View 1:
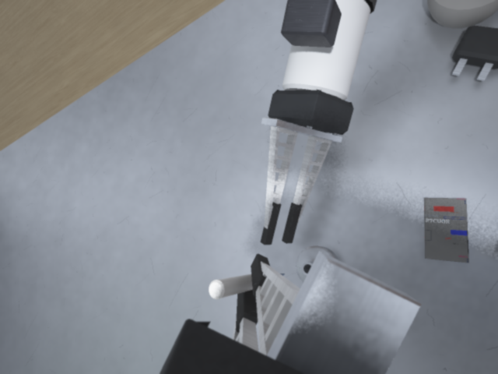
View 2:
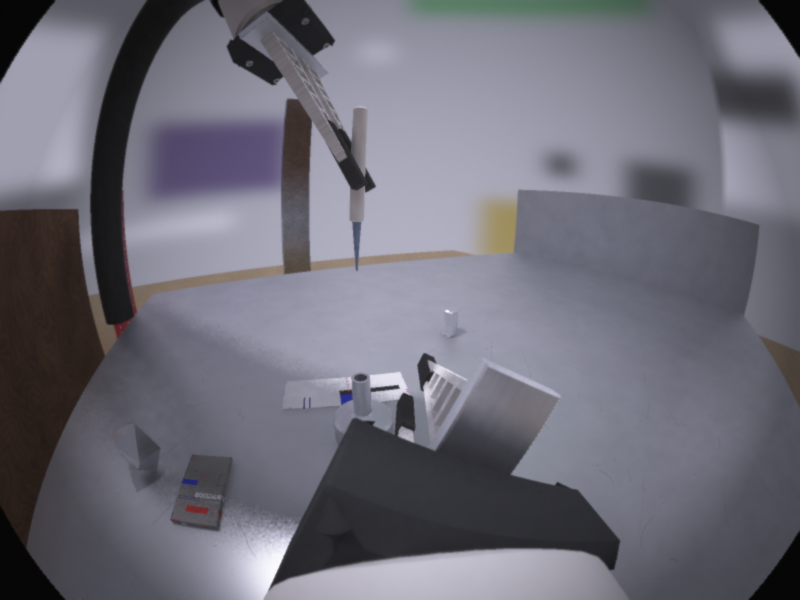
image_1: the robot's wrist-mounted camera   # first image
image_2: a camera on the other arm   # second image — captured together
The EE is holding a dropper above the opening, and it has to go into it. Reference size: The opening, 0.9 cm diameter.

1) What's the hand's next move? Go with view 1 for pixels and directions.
It's lined up and straight, so guide it straight in.
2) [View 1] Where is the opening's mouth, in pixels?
[308, 268]
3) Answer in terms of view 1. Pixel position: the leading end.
[284, 274]
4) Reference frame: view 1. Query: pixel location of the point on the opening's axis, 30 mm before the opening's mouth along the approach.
[299, 270]
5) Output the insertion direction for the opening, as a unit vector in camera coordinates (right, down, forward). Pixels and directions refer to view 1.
[0.44, 0.20, 0.87]
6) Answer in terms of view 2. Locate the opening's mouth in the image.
[360, 377]
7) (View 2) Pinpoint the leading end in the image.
[356, 270]
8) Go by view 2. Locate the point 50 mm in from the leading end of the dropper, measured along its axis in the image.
[357, 183]
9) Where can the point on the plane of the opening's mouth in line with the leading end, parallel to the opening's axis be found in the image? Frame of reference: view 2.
[360, 377]
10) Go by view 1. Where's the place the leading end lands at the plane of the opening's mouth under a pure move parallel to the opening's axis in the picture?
[308, 268]
